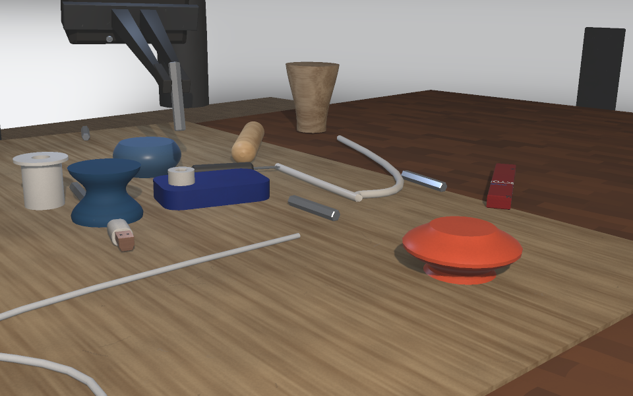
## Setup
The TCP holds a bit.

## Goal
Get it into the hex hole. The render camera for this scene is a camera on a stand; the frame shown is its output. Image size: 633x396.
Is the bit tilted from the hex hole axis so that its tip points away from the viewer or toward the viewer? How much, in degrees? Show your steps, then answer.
If it were straight, the bit would be seen about 80° from end-on
It's seen about 93° from end-on
Its top leans 93 - 80 = 13° away from the viewer, so its tip points toward the viewer
Answer: Toward, 13 degrees
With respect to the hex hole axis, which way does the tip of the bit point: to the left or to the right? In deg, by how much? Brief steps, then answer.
Tip at (180, 130)
30 mm back along its center line: (175, 83)
If it were straight, that would be at (178, 83)
The difference has a component of 2.7 px to the left
At about 1.6 px/mm, that's 2.7 / 1.6 = 1.7 mm
Its top leans asin(1.7 / 30) = 3° that way, so its tip points to the right
Answer: Right, 3 degrees
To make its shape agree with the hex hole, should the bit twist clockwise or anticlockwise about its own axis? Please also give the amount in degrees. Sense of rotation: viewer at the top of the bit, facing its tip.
Unclear from this view: somewhere between 15 degrees clockwise and 25 degrees anticlockwise. A closer look or another angle would help.
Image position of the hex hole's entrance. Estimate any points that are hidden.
(181, 169)
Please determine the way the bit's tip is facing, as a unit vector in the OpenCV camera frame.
[0.08, 1.00, 0.05]
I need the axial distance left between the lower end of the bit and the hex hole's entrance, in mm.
25.7 mm
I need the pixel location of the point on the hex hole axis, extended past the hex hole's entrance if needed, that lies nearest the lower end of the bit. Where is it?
(179, 130)
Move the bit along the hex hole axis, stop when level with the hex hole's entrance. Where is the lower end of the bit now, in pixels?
(181, 169)
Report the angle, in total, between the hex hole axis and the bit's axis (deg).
14 degrees
